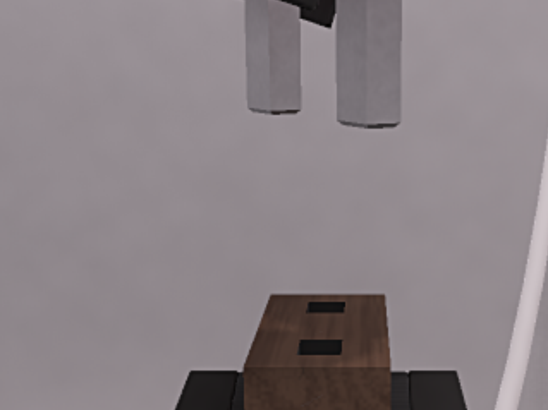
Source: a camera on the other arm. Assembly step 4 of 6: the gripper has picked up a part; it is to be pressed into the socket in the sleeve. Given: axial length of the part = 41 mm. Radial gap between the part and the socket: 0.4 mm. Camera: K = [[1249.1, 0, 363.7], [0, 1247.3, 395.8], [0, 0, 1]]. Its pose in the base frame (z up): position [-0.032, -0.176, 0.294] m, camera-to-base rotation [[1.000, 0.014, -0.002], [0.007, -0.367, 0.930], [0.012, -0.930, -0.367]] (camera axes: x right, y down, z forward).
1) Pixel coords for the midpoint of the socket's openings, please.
[323, 326]
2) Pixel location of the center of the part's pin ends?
[318, 119]
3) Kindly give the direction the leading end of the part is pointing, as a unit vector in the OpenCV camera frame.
[0.00, 0.96, 0.29]
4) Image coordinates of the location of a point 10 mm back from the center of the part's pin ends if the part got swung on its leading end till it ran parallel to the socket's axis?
[317, 24]
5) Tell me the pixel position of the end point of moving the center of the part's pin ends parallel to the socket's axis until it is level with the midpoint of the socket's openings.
[320, 336]
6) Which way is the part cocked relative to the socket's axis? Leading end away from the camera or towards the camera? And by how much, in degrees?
1 degree away
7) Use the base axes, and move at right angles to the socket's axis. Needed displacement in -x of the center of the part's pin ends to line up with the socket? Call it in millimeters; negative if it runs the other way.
-0.1
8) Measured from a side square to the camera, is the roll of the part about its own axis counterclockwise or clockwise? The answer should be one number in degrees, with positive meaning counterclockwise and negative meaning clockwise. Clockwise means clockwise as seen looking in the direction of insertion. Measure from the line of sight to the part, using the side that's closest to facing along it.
28
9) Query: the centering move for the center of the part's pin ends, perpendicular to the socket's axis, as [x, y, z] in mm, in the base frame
[0.1, 5.7, -0.6]
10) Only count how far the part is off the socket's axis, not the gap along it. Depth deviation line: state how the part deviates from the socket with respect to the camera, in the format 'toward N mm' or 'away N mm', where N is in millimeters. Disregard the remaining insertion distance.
toward 5.7 mm
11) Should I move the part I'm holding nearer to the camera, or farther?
I should move it farther.
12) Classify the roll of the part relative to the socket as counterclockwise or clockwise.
counterclockwise
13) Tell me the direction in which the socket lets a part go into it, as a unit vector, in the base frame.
[0.01, -0.10, -0.99]
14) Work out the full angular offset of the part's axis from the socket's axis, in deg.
1
